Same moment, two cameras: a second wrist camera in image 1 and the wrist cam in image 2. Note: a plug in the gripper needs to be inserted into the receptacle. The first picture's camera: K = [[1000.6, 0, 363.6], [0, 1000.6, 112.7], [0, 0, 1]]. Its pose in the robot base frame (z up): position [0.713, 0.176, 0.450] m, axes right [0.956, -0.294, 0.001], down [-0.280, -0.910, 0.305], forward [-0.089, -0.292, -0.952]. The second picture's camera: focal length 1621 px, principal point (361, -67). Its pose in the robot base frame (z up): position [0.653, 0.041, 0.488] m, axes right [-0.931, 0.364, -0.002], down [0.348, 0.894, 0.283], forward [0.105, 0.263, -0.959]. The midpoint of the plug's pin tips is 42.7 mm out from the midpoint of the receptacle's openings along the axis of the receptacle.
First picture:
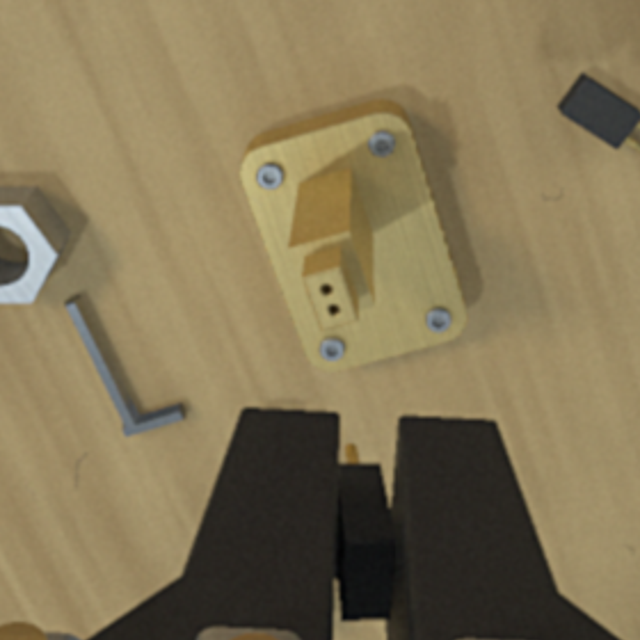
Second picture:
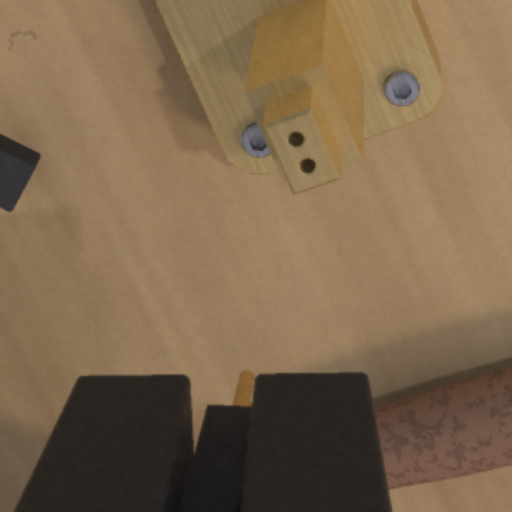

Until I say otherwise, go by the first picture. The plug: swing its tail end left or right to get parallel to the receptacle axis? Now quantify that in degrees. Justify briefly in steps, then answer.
Tip at (350, 464)
10 mm back along its center line: (359, 519)
If it were straight, that would be at (348, 530)
The difference has a component of 9.7 px right
At about 10.39 px/mm, that's 9.7 / 10.39 = 0.9 mm
Its tail end leans asin(0.9 / 10) = 5° that way, so its tip points left
Answer: 5° left

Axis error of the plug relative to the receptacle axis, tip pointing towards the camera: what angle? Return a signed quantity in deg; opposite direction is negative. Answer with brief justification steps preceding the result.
Tip at (350, 464)
10 mm back along its center line: (359, 519)
If it were straight, that would be at (348, 530)
The difference has a component of 10.5 px closer to the camera
At about 8.59 px/mm, that's 10.5 / 8.59 = 1.2 mm
Its tail end leans asin(1.2 / 10) = 7° that way, so its tip points farther from the camera
Answer: -7

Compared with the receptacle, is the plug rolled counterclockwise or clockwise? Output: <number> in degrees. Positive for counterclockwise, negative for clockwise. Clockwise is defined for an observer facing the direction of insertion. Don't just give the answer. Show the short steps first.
Across its tip, its midline runs from (344, 464) to (356, 464)
Matched to the receptacle, that would run from (344, 466) to (356, 462)
So it's rolled about 20° clockwise
Answer: -20

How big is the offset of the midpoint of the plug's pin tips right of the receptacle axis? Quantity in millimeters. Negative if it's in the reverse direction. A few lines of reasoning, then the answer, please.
Tip at (350, 464), receptacle at (330, 300)
Gap along the axis ≈ 42.7 mm
Pushed straight in, it lands at (353, 278)
Its miss has a component of 22.6 px right
Scale that way ≈ 6.8 px/mm
Offset = 22.6 / 6.8 = 3.3 mm
Answer: +3.3

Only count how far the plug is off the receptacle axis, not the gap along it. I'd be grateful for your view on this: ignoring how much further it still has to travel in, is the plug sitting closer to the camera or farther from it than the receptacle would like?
closer

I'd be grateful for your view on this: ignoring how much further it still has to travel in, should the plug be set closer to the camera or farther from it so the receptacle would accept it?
farther

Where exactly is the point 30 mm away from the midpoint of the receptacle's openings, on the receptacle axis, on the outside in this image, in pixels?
(322, 422)

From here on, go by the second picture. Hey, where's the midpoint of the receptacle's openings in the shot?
(301, 153)

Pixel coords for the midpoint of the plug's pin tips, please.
(248, 392)

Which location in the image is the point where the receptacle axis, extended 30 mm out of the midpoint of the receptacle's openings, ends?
(290, 282)

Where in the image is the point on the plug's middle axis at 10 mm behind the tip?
(229, 470)

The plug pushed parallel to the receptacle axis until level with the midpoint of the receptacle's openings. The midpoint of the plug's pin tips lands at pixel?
(274, 185)

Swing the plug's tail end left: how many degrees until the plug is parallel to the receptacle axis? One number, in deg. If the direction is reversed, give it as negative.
-4
